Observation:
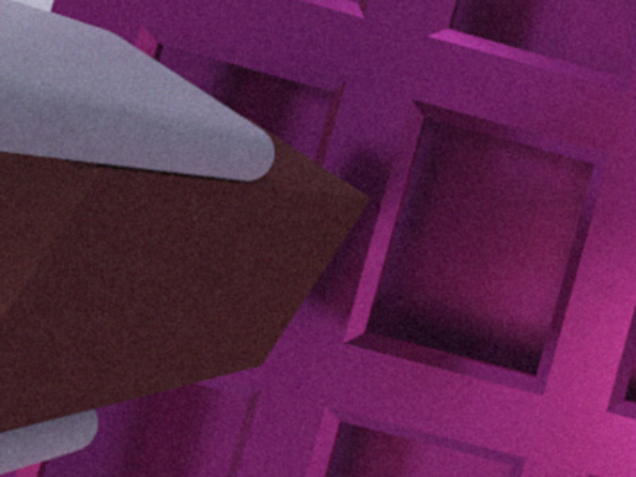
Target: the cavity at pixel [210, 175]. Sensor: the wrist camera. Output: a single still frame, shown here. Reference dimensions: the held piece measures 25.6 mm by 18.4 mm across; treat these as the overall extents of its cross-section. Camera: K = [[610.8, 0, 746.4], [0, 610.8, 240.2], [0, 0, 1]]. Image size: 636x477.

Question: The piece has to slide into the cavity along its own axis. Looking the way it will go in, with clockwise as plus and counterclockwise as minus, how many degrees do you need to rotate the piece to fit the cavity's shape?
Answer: -18°
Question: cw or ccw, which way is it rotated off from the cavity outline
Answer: cw
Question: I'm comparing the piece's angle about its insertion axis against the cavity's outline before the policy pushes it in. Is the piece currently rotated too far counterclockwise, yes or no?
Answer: No.
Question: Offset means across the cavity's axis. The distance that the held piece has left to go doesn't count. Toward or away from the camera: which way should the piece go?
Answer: Away from the camera
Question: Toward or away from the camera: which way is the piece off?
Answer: Toward the camera
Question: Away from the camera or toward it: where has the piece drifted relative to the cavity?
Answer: Toward it
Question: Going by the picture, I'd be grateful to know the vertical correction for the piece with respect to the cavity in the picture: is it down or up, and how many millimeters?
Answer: Up, 9 mm
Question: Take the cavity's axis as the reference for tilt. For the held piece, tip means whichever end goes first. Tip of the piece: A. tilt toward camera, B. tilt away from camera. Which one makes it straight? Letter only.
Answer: B
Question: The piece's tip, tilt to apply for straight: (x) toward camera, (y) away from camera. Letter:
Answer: y
